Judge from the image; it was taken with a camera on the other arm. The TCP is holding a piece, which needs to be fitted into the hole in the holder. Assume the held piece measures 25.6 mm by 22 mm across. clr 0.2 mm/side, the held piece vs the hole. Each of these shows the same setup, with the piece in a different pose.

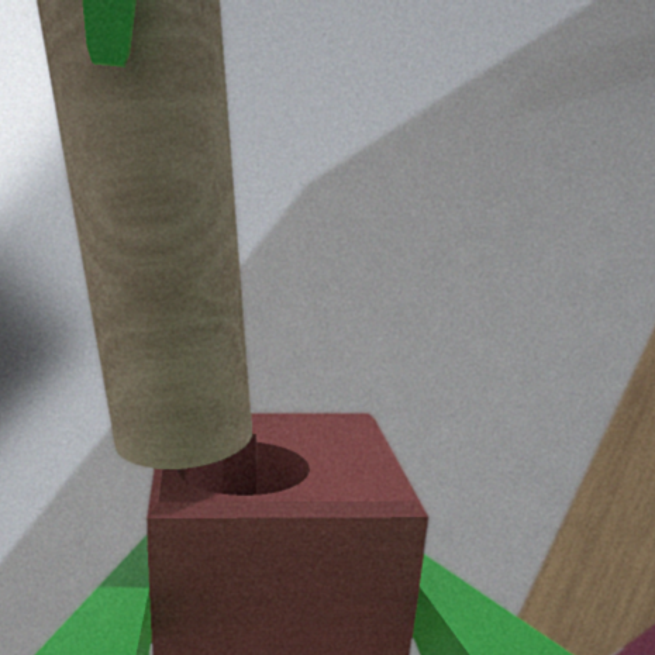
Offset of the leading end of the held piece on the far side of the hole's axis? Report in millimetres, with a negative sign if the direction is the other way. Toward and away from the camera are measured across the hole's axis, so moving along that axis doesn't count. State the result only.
-4

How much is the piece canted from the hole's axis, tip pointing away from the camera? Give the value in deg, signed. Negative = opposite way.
3.9

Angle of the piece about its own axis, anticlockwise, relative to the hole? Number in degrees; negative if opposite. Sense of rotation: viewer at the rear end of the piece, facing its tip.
0.0

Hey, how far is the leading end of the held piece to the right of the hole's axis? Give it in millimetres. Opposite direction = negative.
-10

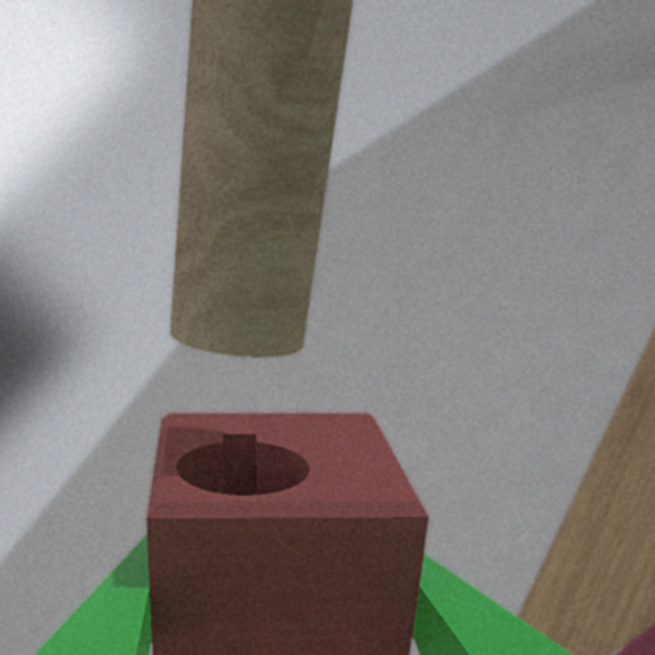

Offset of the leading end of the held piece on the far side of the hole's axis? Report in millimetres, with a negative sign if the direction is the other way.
6

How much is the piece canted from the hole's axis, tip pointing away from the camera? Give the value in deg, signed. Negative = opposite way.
-0.7

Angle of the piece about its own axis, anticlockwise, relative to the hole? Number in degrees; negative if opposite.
30.5

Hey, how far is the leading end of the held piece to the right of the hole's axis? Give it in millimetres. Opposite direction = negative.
-1

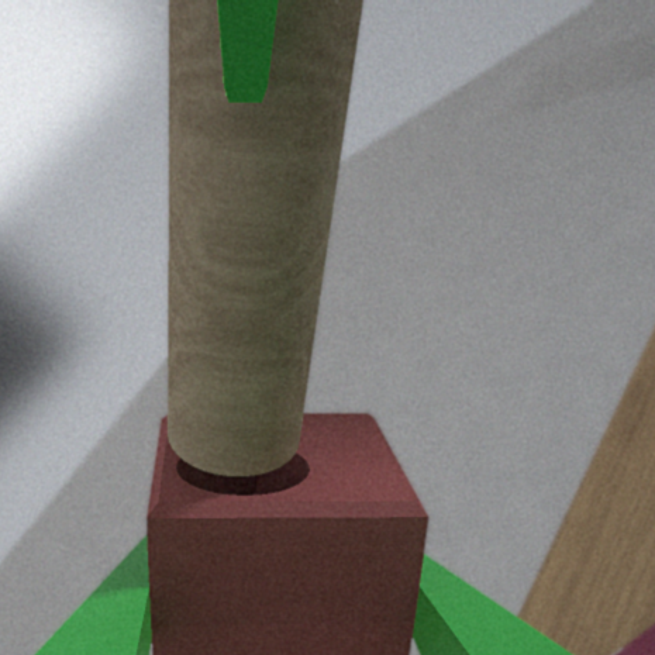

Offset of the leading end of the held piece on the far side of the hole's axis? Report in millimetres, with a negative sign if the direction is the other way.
1

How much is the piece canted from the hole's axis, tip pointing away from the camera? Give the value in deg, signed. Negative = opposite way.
15.3

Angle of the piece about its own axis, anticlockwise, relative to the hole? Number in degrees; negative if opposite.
-6.3

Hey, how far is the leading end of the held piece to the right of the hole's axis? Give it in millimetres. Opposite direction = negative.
-2

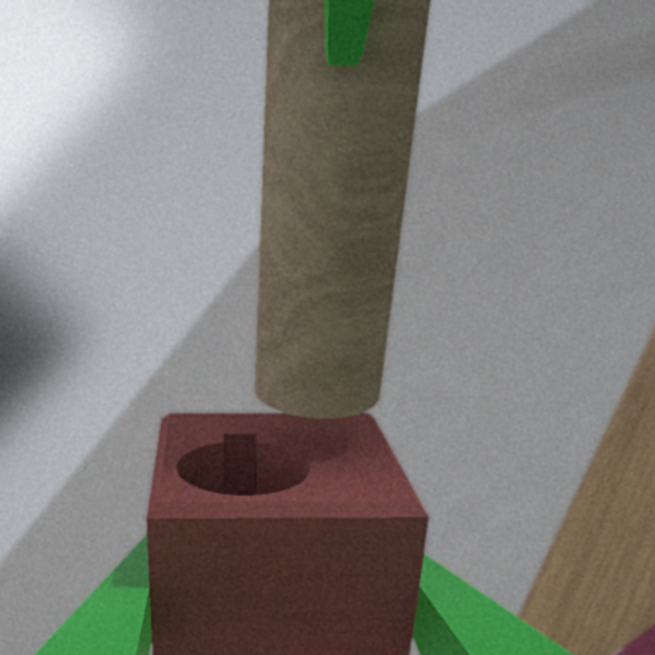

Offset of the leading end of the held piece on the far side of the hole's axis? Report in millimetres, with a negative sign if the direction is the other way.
13

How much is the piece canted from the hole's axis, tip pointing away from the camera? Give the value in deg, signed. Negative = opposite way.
5.1

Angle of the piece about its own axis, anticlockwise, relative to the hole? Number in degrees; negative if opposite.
22.3

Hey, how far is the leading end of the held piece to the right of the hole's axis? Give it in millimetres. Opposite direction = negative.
12

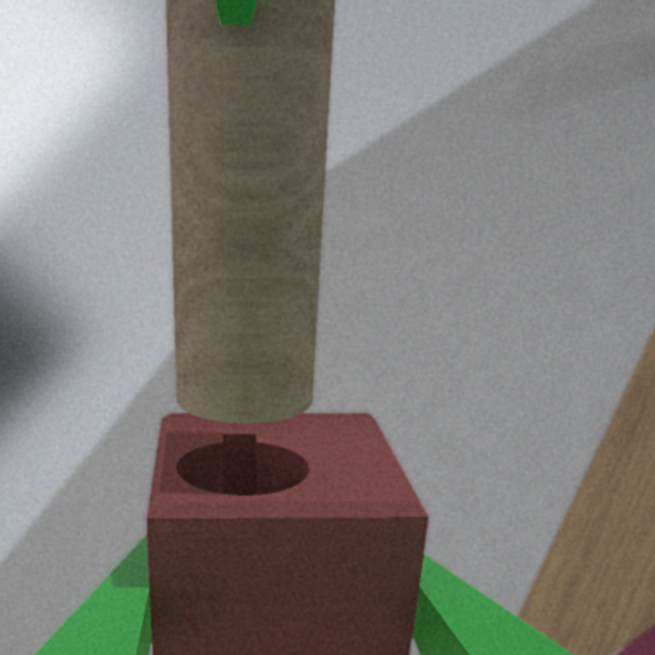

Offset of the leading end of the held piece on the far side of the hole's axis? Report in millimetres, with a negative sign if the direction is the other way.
0

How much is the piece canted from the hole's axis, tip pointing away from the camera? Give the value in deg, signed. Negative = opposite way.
-0.1

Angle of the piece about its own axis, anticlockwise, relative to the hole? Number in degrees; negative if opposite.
0.0

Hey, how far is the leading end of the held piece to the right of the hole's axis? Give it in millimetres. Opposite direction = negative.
0

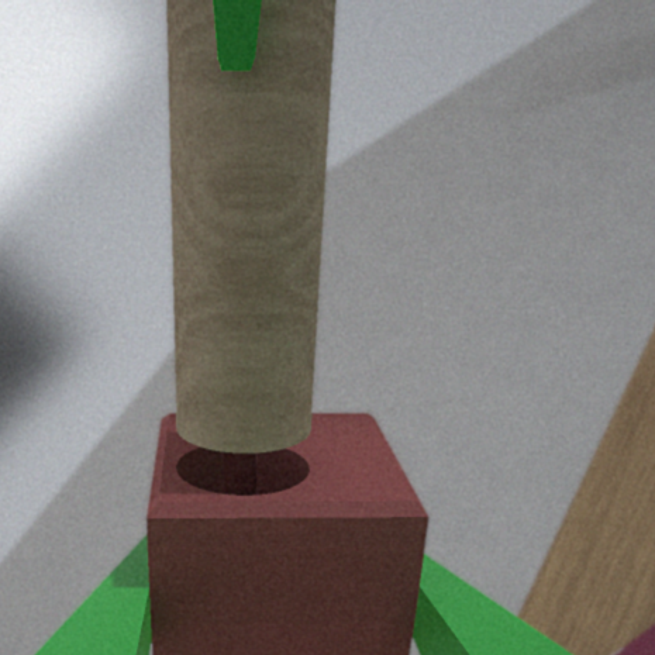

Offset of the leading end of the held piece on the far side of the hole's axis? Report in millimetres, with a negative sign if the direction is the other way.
0

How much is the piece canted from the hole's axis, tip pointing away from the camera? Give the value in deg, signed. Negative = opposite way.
0.0

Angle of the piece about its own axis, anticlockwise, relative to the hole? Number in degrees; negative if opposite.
0.0

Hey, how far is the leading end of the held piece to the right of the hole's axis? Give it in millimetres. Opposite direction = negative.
0

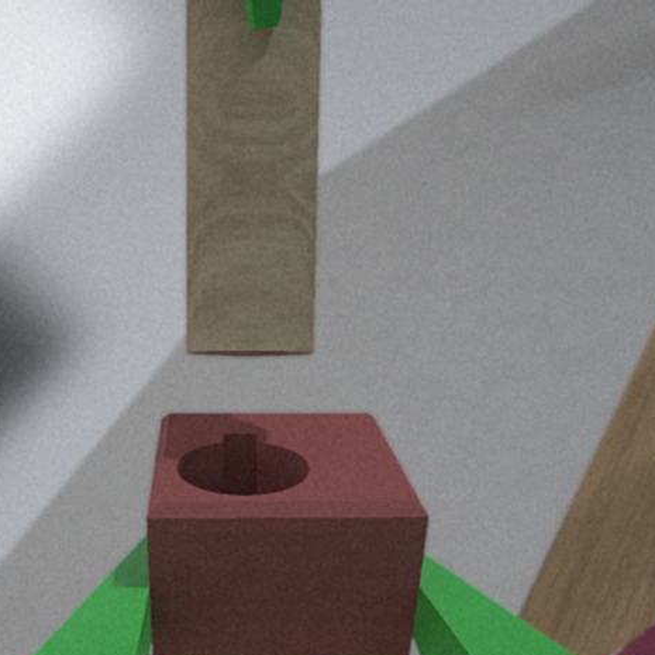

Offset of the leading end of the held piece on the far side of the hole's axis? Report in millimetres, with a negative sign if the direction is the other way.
12

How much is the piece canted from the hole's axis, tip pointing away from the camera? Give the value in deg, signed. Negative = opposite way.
-18.4

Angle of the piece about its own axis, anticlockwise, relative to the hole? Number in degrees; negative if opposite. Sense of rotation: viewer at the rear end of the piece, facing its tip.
-1.0

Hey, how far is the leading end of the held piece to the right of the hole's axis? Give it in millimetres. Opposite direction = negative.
1

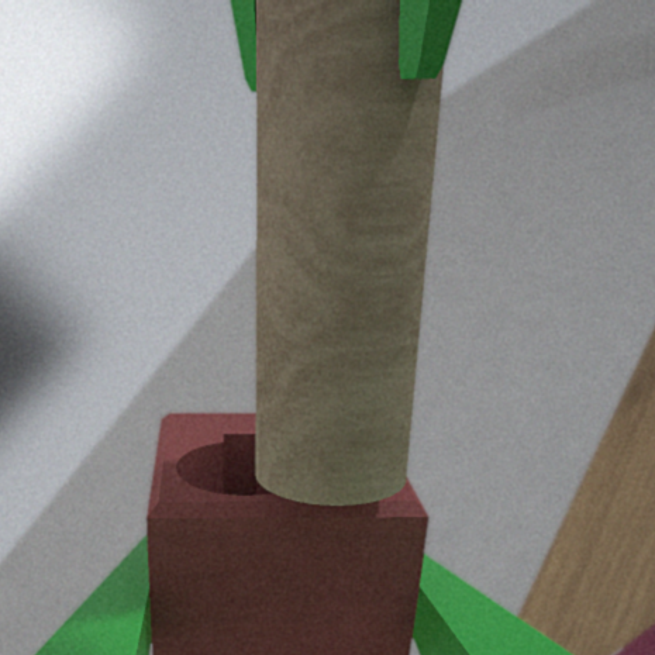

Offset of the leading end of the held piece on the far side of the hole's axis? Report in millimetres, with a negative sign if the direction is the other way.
-14

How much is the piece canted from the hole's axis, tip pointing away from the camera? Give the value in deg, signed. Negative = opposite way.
-1.7

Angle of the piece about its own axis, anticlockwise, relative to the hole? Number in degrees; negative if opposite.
18.7

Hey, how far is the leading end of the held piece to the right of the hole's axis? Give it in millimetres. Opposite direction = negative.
14
